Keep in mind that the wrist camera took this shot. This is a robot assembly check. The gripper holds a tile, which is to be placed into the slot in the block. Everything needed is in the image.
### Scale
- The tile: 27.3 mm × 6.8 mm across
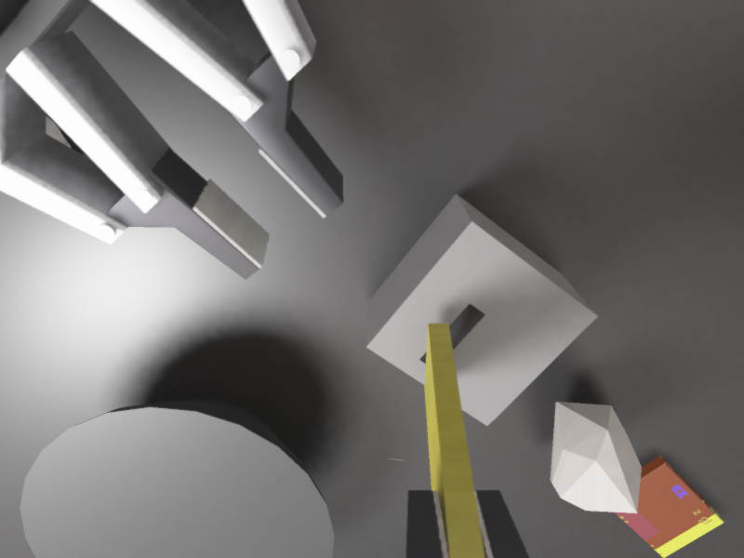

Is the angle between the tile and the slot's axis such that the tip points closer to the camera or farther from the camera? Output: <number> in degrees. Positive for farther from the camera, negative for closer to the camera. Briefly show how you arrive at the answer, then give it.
Tip at (436,356)
50 mm back along its center line: (448,471)
If it were straight, that would be at (454,455)
The difference has a component of 15.9 px farther from the camera
At about 3.07 px/mm, that's 15.9 / 3.07 = 5.2 mm
Its back end leans asin(5.2 / 50) = 6° that way, so its tip points closer to the camera
Answer: -6

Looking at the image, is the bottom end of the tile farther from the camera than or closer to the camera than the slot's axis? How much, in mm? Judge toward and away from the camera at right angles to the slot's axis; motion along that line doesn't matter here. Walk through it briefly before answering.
Tip at (436,356), slot at (451,337)
Gap along the axis ≈ 5.4 mm
Pushed straight in, it lands at (434,348)
Its miss has a component of 6.9 px farther from the camera
Scale that way ≈ 2.5 px/mm
Offset = 6.9 / 2.5 = 2.8 mm
Answer: farther, 2.8 mm

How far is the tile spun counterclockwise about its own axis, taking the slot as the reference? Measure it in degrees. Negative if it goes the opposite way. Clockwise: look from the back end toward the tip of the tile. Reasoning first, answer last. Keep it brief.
Across its tip, its midline runs from (426,355) to (446,356)
Matched to the slot, that would run from (428,351) to (443,360)
So it's rolled about 36° counterclockwise
Answer: 36

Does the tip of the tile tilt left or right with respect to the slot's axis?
right
